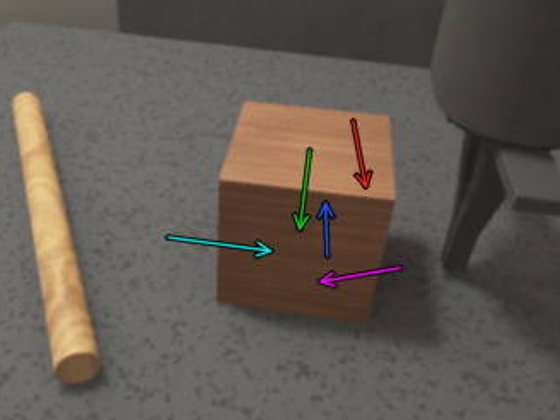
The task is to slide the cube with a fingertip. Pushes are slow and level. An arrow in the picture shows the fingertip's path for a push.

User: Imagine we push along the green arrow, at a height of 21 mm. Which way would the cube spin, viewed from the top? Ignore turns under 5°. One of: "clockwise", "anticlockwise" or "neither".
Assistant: neither

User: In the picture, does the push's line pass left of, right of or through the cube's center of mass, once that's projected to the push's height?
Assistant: Through it

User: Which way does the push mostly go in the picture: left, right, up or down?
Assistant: down
